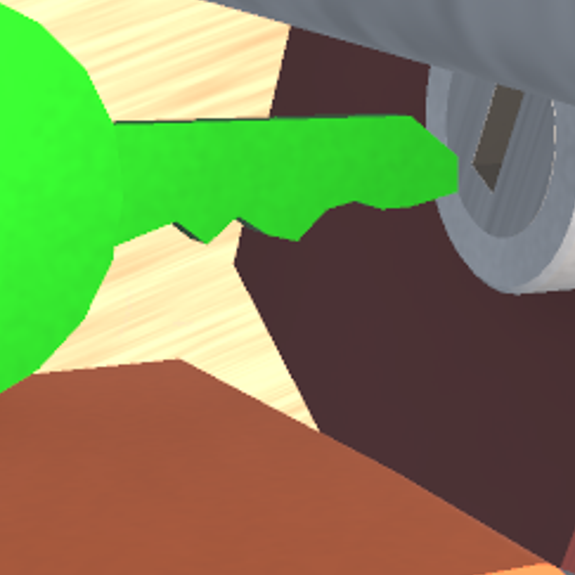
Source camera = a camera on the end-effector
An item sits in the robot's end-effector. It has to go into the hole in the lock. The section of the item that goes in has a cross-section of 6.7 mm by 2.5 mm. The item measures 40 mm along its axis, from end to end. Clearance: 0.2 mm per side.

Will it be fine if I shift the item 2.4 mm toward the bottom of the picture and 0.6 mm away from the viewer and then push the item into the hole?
Not yet. That move goes the wrong way. Roll the item 30° clockwise, as seen from its tail end. Shift the item 2.4 mm toward the top of the picture and 0.6 mm away from the viewer. Then push it straight in.
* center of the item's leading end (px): (447, 172)
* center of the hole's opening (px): (498, 128)
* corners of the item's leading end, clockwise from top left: (436, 152), (457, 156), (457, 192), (436, 187)
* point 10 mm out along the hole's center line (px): (341, 134)
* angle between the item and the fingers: 90°
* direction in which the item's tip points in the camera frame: [0.85, 0.01, 0.53]
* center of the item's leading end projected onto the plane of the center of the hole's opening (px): (505, 169)
